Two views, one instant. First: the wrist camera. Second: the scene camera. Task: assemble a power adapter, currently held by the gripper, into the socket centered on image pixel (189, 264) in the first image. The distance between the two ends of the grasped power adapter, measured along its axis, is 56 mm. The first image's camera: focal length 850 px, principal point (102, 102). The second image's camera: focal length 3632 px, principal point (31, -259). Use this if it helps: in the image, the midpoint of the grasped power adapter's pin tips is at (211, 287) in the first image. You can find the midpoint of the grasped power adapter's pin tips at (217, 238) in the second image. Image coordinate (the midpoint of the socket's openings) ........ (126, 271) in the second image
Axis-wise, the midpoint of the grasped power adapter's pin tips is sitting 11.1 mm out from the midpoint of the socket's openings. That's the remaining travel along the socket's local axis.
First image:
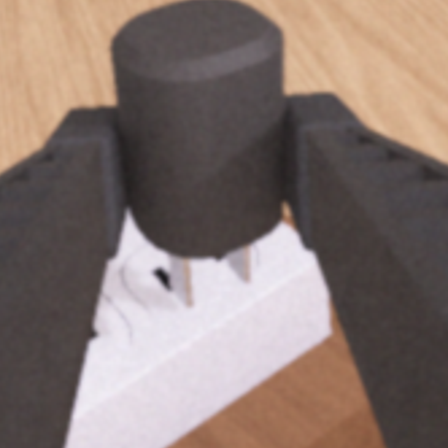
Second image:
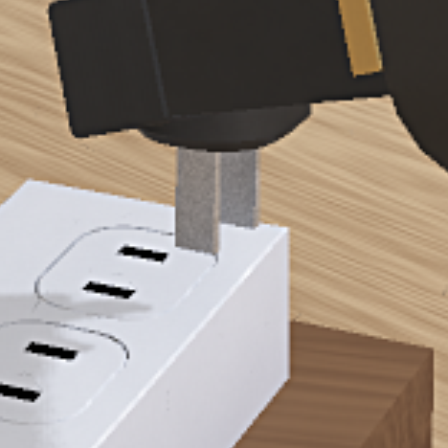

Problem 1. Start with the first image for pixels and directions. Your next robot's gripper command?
Swing the power adapter's top 5° left and 5° towards the camera, pivoting on its leading end. Roll it 5° counterclockwise, as seen from its top. Move the power adapter 4 mm left and 17 mm away from the camera. Then guide it straight in.

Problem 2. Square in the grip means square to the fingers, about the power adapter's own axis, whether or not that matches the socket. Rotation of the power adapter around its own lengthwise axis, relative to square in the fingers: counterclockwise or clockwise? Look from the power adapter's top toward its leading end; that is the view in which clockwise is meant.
counterclockwise
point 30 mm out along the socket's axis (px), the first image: (167, 160)
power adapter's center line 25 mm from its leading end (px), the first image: (204, 182)
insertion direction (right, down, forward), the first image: [0.20, 0.79, 0.58]
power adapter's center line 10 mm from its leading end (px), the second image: (218, 172)
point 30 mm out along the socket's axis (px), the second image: (122, 88)
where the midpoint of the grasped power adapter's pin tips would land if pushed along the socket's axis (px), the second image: (218, 306)
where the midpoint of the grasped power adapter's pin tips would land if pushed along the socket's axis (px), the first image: (218, 324)

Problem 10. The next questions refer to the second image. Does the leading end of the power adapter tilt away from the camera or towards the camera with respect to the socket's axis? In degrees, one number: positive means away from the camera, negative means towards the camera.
-7

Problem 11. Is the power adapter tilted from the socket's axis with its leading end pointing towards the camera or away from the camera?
towards
